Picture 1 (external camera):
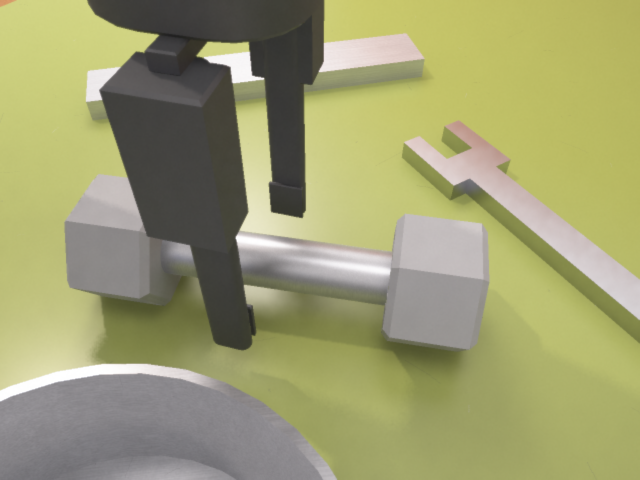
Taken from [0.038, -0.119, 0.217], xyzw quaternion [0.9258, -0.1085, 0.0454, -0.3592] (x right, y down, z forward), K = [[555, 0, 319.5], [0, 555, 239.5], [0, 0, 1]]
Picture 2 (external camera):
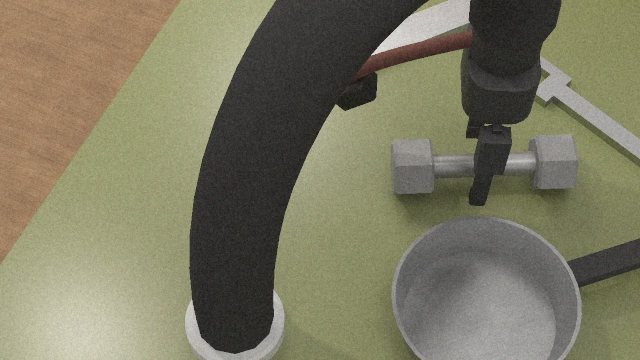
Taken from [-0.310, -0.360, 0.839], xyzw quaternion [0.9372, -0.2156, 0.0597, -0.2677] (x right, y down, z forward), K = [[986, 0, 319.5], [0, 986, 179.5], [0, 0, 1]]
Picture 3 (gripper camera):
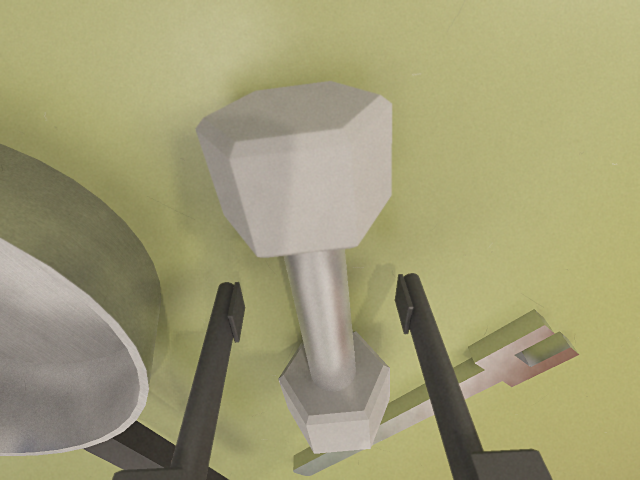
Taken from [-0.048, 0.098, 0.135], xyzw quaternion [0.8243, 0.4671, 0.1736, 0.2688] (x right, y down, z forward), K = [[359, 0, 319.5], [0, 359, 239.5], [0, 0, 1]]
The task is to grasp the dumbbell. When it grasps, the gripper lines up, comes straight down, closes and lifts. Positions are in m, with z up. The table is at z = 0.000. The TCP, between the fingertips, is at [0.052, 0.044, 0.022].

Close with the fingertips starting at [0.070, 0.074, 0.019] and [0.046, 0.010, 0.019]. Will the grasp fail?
No.
